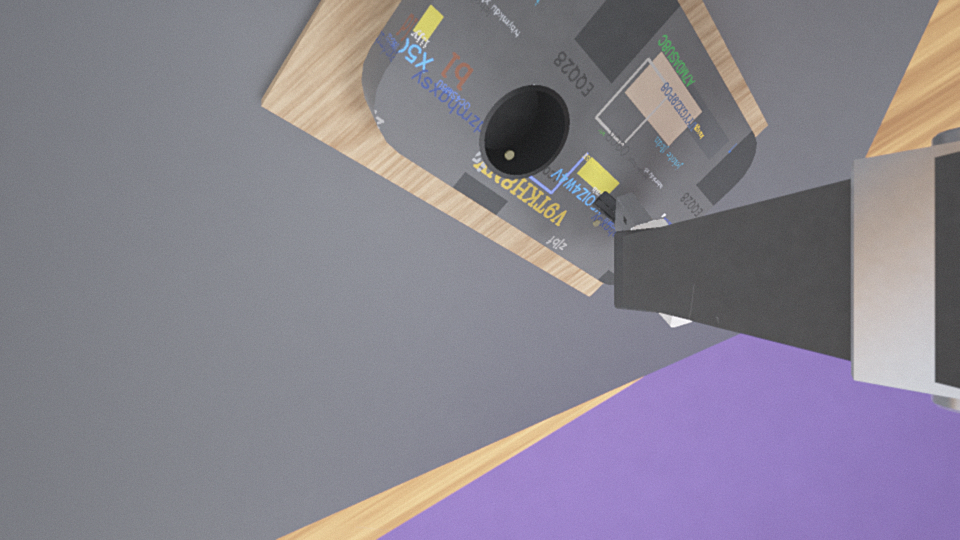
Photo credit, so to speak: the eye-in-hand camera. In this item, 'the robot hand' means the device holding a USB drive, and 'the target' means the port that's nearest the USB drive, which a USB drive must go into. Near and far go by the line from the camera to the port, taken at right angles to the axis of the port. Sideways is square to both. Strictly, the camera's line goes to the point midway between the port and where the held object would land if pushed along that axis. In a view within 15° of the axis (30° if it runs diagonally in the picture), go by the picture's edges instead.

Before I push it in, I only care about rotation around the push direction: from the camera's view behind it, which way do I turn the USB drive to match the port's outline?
Counterclockwise
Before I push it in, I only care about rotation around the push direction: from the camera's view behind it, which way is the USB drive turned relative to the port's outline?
Clockwise
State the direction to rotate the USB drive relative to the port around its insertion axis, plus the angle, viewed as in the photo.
counterclockwise, 34.3°
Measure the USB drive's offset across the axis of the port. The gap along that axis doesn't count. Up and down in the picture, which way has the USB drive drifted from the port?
Up
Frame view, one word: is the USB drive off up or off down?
up
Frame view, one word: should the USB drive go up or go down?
down
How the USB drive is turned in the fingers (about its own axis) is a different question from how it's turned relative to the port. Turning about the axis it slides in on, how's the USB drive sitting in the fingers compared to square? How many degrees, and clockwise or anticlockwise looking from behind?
31.5 degrees anticlockwise
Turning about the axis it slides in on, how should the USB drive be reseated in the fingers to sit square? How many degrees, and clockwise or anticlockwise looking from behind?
31.5 degrees clockwise
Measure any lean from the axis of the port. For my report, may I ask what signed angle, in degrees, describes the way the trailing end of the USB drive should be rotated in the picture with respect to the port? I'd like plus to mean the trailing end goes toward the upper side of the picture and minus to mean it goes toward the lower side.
+8.7°
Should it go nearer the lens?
Yes
